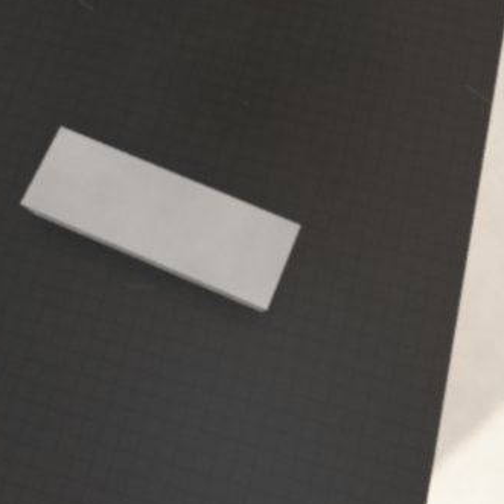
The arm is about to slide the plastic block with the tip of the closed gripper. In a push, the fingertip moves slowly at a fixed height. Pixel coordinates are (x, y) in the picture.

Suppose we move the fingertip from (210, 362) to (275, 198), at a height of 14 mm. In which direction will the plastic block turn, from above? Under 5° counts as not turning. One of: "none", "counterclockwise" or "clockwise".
counterclockwise
